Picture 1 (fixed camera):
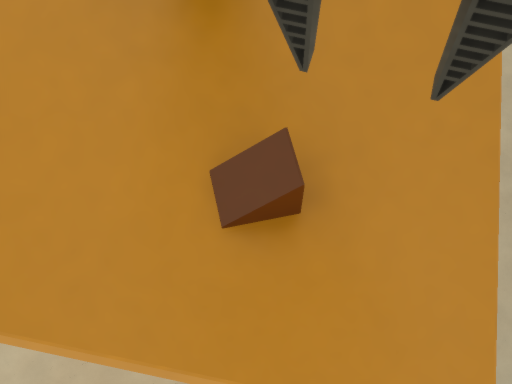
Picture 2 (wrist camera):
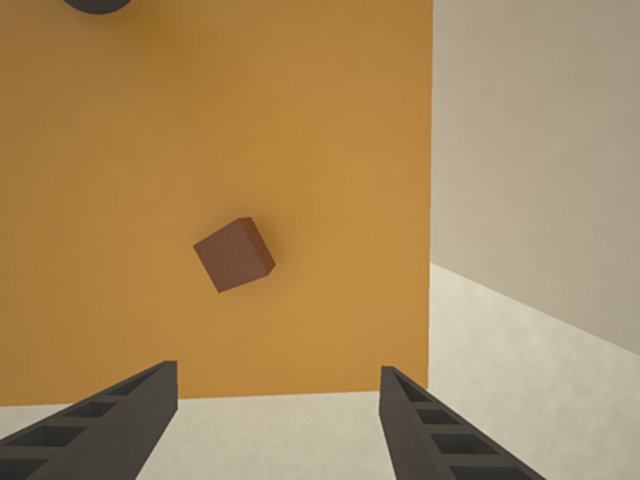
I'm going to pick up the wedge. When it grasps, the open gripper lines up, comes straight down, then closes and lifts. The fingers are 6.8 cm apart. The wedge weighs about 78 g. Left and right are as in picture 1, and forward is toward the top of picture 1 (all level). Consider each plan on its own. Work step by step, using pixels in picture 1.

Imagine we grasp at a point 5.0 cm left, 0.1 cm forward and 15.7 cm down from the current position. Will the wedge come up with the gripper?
Open fingertips: [229, 197] and [315, 219]
Their height above the table: 2.6 cm
Way in: clear.
The fingers overlap it by 0.9 cm from their tips.
They meet a corner or a slope.
That's too steep for friction to hold.
Answer: No.

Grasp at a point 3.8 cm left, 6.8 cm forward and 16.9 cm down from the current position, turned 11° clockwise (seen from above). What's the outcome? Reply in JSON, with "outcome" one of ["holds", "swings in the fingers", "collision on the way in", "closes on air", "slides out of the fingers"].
Open fingertips: [248, 129] and [322, 160]
Their height above the table: 1.5 cm
Way in: clear.
The fingers overlap it by 3.0 cm from their tips.
They meet a corner or a slope.
That's too steep for friction to hold.
Answer: {"outcome": "slides out of the fingers"}

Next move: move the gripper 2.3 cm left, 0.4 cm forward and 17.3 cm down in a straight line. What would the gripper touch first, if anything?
Path of the gripper's tip: [370, 74] to [305, 215]
Height above the table: 18.4 cm to 1.1 cm
After 15.5 cm, a finger hits the wedge at [270, 183].
Answer: The wedge
